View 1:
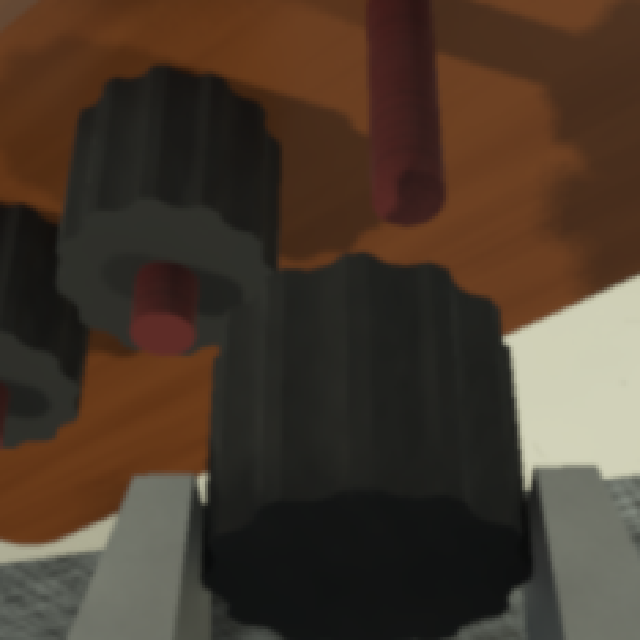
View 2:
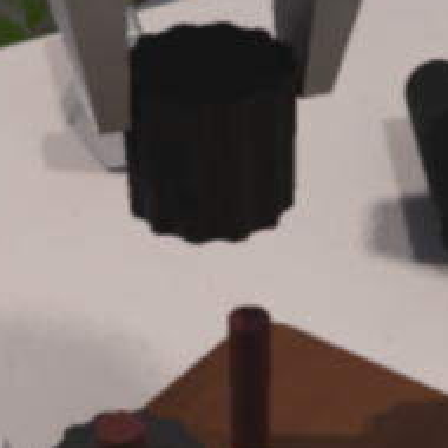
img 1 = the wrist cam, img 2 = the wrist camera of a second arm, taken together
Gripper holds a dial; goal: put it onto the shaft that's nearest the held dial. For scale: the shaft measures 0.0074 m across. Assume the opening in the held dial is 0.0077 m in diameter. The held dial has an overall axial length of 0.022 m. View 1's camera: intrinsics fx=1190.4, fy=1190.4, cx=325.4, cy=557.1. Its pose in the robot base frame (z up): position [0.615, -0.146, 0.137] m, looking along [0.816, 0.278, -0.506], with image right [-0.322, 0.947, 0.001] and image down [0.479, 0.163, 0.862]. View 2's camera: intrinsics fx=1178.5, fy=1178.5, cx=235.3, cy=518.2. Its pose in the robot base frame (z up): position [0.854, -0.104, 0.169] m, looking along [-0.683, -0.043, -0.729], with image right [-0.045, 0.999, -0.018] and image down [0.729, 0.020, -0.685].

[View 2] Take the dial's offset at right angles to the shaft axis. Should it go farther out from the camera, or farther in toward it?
Farther in toward the camera, 1 mm.
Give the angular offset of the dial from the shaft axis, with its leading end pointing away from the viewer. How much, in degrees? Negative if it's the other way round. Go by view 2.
0
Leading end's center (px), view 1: [361, 359]
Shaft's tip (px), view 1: [408, 198]
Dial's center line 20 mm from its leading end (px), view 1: [365, 554]
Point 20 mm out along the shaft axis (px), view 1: [416, 354]
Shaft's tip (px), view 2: [249, 318]
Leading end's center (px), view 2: [211, 197]
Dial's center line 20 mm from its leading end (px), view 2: [207, 75]
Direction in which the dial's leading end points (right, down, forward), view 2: [0.02, 0.68, 0.73]
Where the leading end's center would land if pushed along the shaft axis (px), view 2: [216, 315]
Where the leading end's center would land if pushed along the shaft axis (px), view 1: [357, 179]
